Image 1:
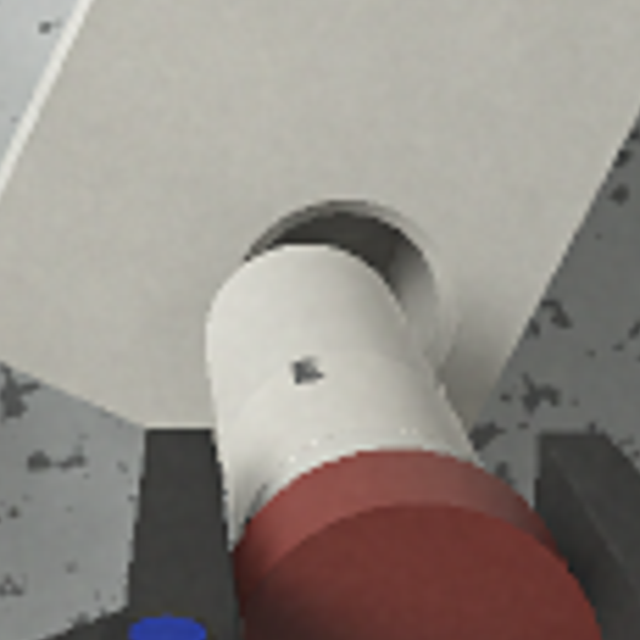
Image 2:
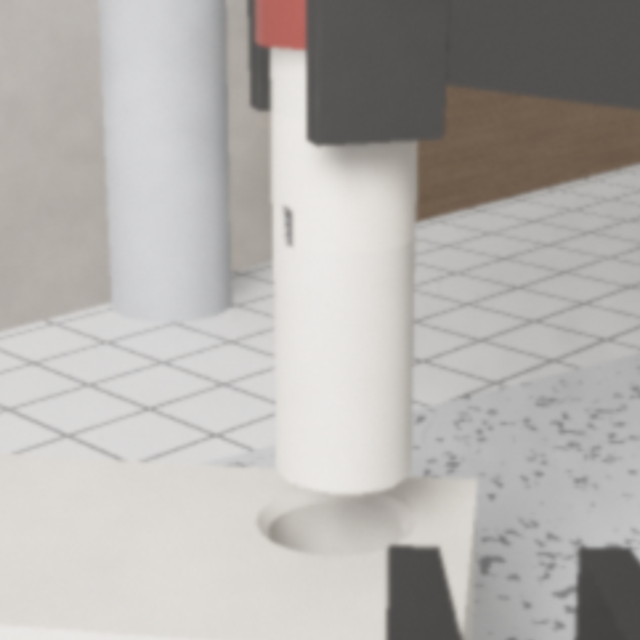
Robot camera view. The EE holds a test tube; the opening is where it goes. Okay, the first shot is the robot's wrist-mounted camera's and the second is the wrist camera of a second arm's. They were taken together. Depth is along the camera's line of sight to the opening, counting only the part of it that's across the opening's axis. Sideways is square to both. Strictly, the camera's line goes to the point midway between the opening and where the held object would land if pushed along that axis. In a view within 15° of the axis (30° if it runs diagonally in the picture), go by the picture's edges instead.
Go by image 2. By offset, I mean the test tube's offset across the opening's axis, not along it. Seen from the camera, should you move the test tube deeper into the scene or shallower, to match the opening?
Deeper

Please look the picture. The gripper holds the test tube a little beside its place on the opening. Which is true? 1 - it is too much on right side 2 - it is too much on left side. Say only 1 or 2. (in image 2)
1
